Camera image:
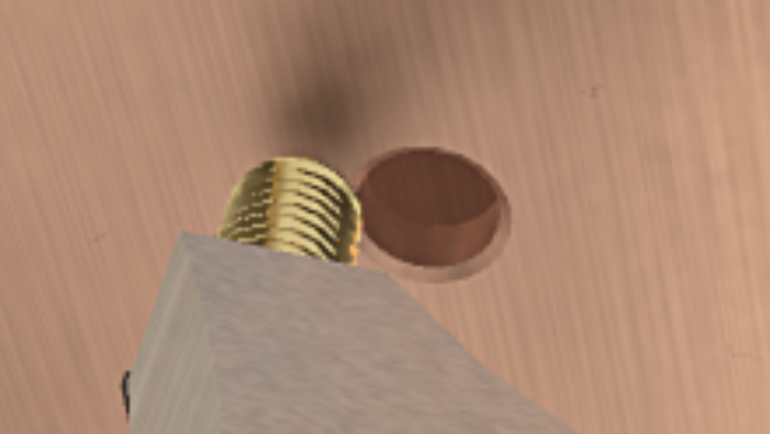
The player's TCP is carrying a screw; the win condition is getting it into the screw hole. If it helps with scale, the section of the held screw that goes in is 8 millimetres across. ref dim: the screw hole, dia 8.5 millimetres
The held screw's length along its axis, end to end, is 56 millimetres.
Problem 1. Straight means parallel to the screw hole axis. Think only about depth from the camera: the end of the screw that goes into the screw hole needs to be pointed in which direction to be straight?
Toward the camera

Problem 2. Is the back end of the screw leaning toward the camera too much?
Yes

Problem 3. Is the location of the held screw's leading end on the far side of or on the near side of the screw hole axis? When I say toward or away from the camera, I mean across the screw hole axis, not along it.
near side

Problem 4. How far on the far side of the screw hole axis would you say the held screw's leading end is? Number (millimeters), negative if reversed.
-1.0

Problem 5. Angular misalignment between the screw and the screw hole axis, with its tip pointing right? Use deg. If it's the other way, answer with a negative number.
-1
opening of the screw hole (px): [425, 216]
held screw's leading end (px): [295, 214]
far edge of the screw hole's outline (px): [411, 271]
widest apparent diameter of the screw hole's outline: 146 px
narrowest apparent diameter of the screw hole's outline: 116 px
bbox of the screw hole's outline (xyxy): [354, 156, 499, 273]
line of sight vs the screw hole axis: 33°
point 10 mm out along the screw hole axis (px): [408, 311]
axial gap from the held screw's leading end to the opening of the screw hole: 4.8 mm
